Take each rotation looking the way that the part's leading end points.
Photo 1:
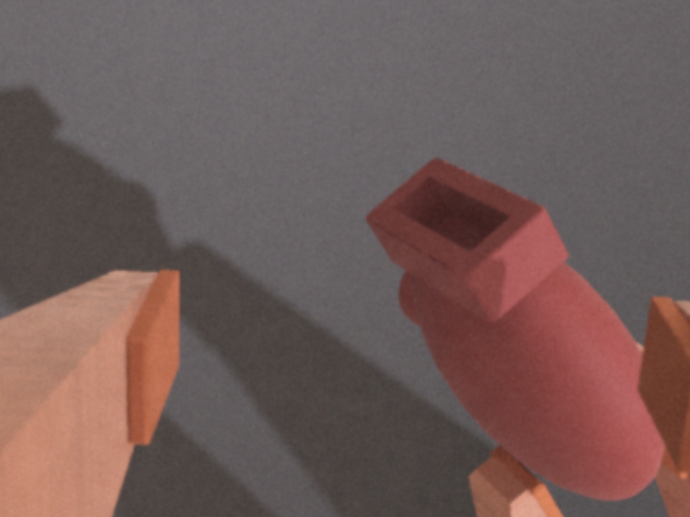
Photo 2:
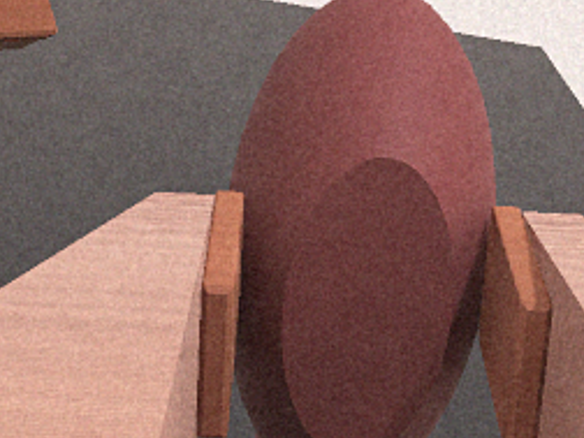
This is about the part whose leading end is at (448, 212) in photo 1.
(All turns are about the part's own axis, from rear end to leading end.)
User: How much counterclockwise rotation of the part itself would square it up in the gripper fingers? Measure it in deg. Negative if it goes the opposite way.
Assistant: 3
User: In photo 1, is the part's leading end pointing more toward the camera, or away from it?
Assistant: toward
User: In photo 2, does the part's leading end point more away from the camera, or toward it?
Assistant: away
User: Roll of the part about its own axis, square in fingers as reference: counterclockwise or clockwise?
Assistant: clockwise
